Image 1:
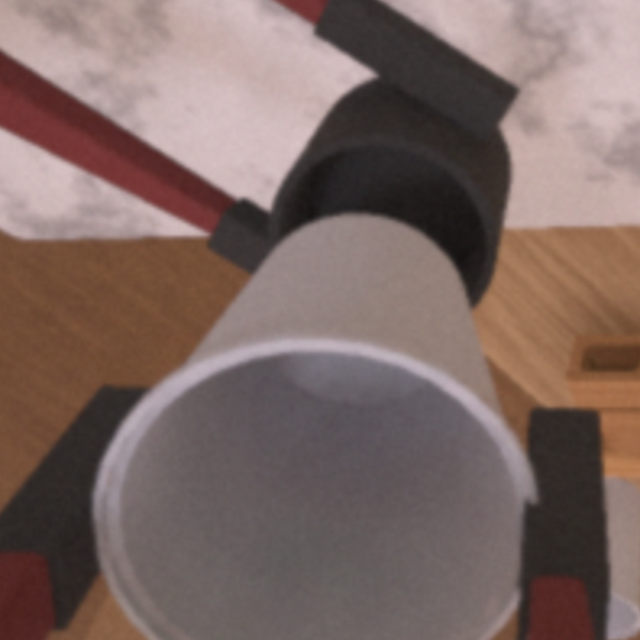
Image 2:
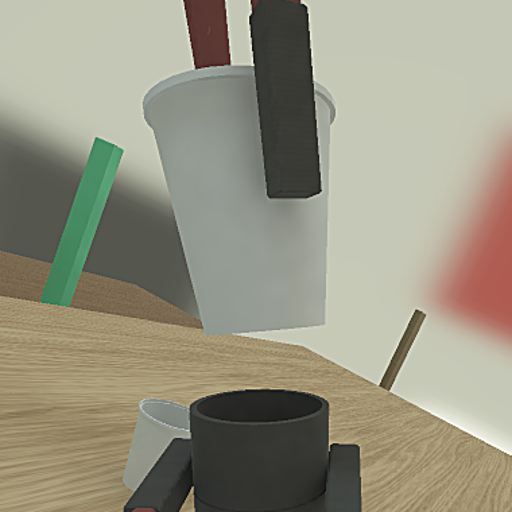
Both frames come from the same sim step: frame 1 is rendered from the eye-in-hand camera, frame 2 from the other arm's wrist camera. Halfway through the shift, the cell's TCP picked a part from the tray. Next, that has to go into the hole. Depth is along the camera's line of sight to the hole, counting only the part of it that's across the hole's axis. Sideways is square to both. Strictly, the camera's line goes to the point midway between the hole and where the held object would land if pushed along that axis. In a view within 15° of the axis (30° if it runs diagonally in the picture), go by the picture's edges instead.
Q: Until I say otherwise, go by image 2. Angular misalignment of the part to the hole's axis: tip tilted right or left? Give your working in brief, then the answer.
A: Tip at (266, 329)
50 mm back along its center line: (247, 156)
If it were straight, that would be at (263, 152)
The difference has a component of 16.4 px left
At about 3.56 px/mm, that's 16.4 / 3.56 = 4.6 mm
Its tail end leans asin(4.6 / 50) = 5° that way, so its tip points right
Final answer: Right
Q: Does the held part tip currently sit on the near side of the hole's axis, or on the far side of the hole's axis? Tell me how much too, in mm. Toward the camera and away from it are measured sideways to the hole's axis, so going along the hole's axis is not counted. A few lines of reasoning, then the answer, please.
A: Image 2: tip at (266, 329), hole at (260, 404)
Image 1: tip at (360, 314), hole at (383, 243)
Let g be the gap along the axis, d the offset away from image 2's camera, and s the offset to the right in image 2
s ≈ 2.0 mm
In image 2 it looks 22.9 mm out along the axis: 0.97 g + 0.26 d = 22.9
In image 1 it looks 0.9 mm across the axis (right is positive): 1.0 d + 0.04 s = 0.9
Solving: g = 23.4 mm, d = 0.8 mm
Final answer: Far side, 0.8 mm
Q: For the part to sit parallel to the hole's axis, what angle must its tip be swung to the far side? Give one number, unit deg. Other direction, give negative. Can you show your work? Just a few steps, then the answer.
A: Tip at (266, 329)
50 mm back along its center line: (247, 156)
If it were straight, that would be at (263, 152)
The difference has a component of 3.6 px to the far side
At about 0.83 px/mm, that's 3.6 / 0.83 = 4.3 mm
Its tail end leans asin(4.3 / 50) = 5° that way, so its tip points to the near side
Final answer: 5
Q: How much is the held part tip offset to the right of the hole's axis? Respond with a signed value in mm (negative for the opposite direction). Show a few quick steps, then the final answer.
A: Tip at (266, 329), hole at (260, 404)
Gap along the axis ≈ 23.5 mm
Pushed straight in, it lands at (267, 403)
Its miss has a component of 6.5 px right
Scale that way ≈ 3.21 px/mm
Offset = 6.5 / 3.21 = 2.0 mm
Final answer: 2.0
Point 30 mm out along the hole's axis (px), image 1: (351, 322)
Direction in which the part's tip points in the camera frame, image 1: [-0.08, -0.40, 0.91]
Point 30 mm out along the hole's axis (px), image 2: (259, 308)
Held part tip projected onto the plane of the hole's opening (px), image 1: (383, 254)
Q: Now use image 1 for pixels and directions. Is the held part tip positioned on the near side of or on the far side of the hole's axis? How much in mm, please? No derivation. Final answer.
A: Far side, 2.0 mm
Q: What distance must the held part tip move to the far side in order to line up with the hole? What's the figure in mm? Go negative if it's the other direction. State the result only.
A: -2.0
